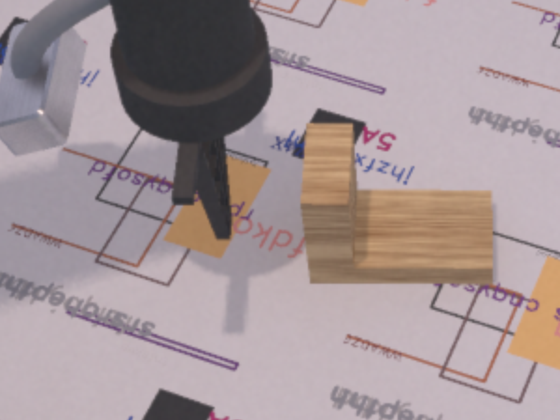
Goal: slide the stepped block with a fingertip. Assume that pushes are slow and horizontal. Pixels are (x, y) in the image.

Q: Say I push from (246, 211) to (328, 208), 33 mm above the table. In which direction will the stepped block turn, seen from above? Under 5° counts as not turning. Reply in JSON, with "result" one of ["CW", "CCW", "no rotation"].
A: {"result": "no rotation"}
